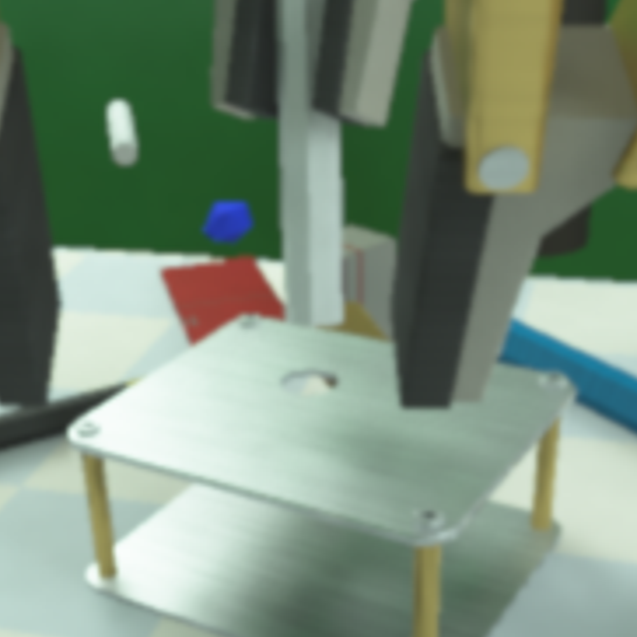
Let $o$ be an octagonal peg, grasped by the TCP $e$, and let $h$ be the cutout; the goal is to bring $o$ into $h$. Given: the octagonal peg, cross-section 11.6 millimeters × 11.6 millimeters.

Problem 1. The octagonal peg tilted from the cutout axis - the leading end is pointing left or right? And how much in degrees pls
0°
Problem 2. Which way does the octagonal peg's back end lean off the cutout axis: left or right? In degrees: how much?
0°
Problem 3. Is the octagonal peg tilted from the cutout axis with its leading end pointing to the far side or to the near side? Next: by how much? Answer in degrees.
Near side, 15°
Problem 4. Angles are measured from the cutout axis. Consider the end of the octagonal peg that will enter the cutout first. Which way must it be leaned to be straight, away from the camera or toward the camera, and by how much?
Away from the camera, 15°
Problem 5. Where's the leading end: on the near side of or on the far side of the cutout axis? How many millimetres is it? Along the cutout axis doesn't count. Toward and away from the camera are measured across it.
Near side, 10 mm
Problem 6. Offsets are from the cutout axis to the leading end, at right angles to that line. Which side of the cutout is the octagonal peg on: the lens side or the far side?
the lens side
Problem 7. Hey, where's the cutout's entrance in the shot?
[309, 381]
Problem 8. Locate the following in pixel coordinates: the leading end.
[313, 323]
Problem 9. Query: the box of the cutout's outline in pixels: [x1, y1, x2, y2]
[279, 369, 338, 394]
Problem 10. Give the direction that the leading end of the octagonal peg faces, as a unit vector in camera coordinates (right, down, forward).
[0.03, 0.96, 0.26]
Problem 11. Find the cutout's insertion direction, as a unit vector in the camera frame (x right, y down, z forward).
[0.05, 0.86, 0.51]
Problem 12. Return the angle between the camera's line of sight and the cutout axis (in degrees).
65°
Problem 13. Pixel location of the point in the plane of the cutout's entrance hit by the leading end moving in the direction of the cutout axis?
[315, 400]
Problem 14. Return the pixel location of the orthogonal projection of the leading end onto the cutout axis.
[306, 306]
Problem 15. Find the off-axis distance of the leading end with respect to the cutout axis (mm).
10 mm
